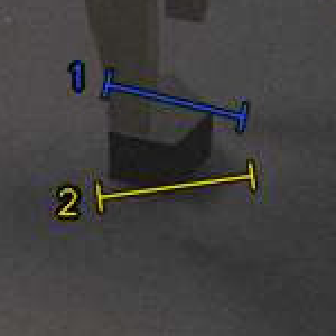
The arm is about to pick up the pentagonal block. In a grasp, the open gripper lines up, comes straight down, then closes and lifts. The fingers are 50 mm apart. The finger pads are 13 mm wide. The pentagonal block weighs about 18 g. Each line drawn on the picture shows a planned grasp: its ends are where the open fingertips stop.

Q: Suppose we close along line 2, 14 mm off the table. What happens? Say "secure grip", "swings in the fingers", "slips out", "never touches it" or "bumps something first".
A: never touches it
